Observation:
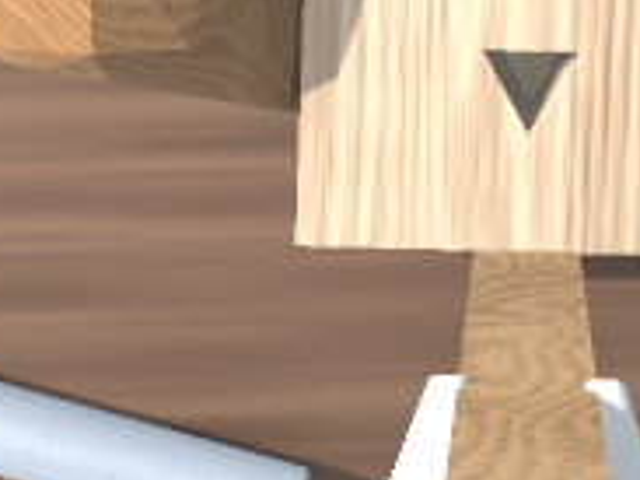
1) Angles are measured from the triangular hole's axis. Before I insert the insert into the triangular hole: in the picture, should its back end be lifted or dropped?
Dropped
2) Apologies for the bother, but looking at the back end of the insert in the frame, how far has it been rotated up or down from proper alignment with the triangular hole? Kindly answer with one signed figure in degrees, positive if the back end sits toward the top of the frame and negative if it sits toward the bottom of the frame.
+2°
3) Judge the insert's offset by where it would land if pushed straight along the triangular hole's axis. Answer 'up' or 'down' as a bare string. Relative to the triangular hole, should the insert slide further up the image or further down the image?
up
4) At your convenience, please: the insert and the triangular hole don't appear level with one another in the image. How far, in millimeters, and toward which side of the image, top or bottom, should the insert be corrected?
Toward the top, 11 mm
